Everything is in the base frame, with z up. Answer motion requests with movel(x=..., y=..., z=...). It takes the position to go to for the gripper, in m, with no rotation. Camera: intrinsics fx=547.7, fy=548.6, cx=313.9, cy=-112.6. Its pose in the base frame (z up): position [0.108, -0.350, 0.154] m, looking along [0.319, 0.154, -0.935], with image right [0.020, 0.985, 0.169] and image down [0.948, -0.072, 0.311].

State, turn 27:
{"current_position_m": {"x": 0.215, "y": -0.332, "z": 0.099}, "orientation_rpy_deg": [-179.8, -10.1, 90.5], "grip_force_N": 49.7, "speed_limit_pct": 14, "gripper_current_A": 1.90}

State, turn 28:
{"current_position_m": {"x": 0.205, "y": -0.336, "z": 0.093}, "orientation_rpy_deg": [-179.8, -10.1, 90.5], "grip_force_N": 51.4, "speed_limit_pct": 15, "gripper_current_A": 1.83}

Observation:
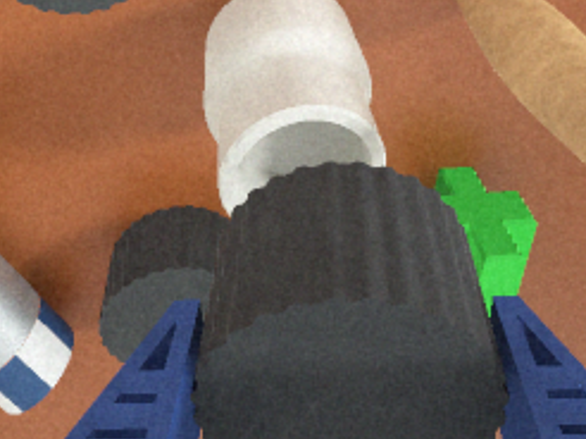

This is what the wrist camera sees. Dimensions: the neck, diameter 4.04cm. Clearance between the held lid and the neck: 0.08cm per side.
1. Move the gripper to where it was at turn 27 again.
movel(x=0.215, y=-0.332, z=0.099)
